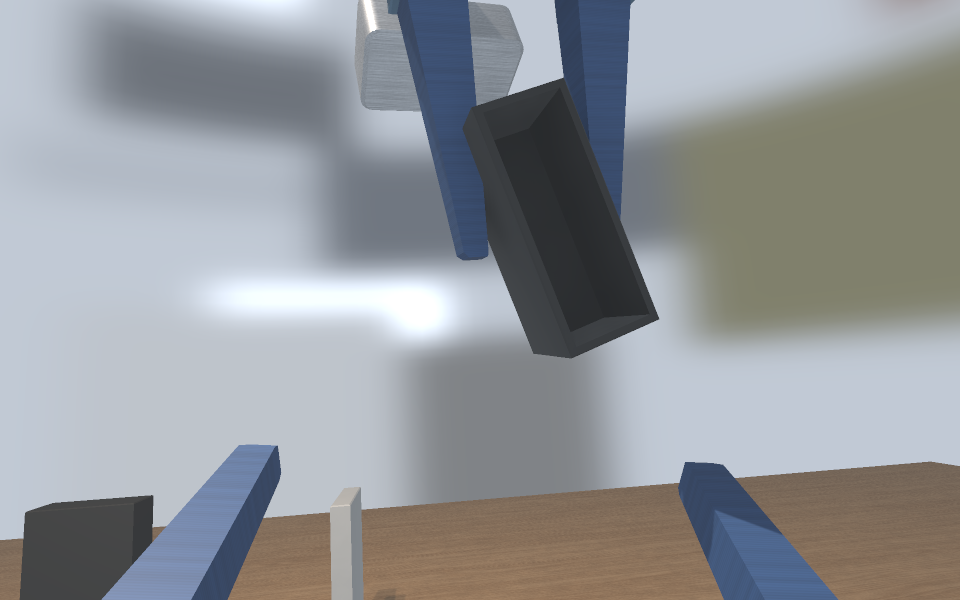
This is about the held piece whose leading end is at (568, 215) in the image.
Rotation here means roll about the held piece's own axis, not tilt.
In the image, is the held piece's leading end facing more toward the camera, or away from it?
Toward

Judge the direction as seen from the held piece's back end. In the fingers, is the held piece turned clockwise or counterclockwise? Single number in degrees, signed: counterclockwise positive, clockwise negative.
-16.7
